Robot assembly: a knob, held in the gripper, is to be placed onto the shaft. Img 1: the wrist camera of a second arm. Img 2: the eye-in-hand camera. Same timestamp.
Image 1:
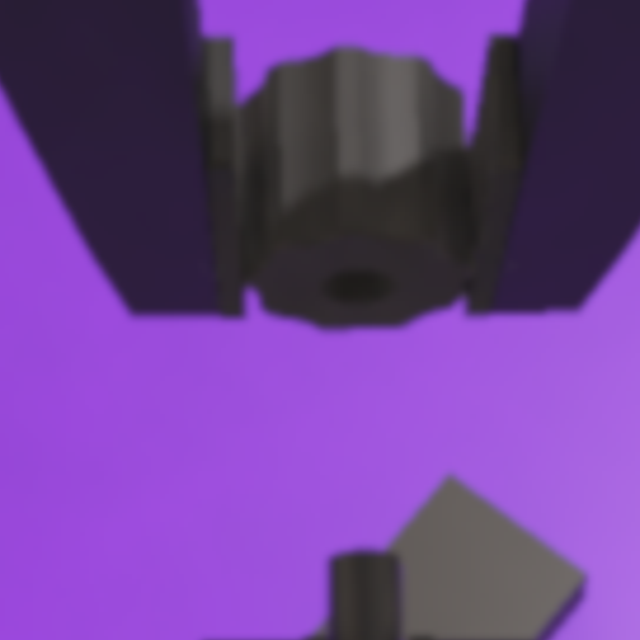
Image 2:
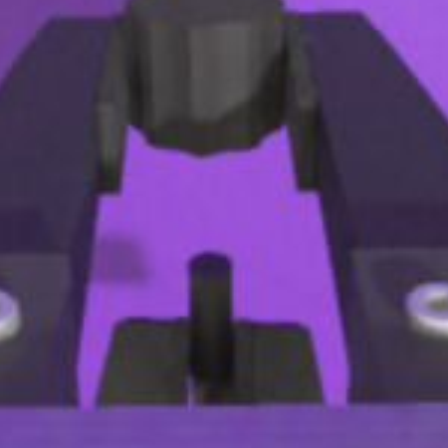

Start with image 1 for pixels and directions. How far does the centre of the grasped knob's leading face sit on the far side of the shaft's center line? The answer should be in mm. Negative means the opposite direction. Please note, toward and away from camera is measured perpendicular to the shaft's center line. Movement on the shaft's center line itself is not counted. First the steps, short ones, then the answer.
Image 1: leading end at [358, 287], shaft at [363, 559]
Image 2: leading end at [206, 121], shaft at [210, 264]
Let g be the gap along the axis, d the offset away from image 1's camera, and s the offset to the right in image 1
s ≈ 0.1 mm
In image 1 it looks 20.7 mm out along the axis: 0.96 g - 0.29 d = 20.7
In image 2 it looks 15.8 mm out along the axis: 0.83 g + 0.56 d - 0.02 s = 15.8
Solving: g = 20.8 mm, d = -2.6 mm
Answer: -2.6
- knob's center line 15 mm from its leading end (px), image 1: [353, 109]
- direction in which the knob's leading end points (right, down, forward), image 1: [0.02, 0.98, -0.22]
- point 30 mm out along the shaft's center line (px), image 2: [205, 37]
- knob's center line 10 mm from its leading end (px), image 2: [205, 39]
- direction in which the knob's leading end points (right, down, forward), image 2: [0.03, 0.93, 0.37]
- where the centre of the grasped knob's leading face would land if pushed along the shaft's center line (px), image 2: [210, 277]
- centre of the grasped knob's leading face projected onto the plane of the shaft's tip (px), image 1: [364, 549]
